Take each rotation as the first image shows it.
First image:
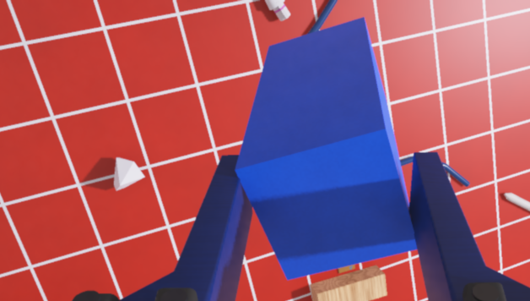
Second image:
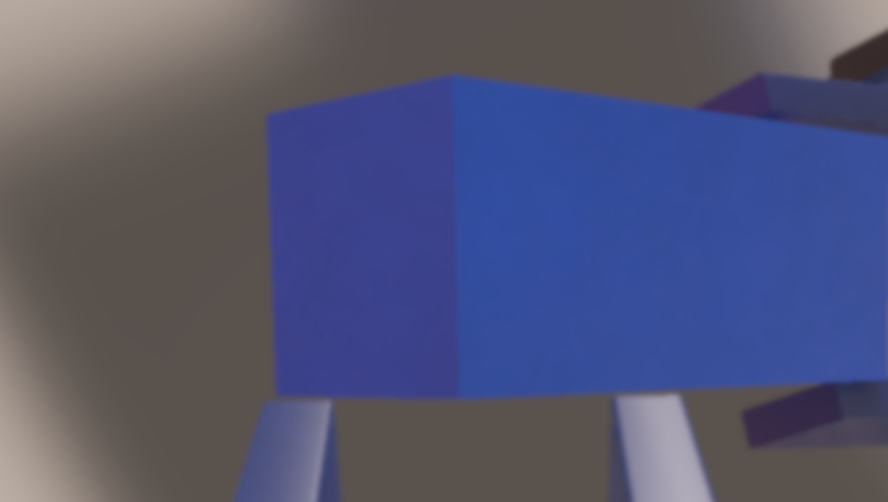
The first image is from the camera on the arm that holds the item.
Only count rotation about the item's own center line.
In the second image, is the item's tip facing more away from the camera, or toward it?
Toward
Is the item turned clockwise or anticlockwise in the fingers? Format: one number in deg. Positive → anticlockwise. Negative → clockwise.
16
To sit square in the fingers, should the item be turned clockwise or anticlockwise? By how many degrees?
16° clockwise
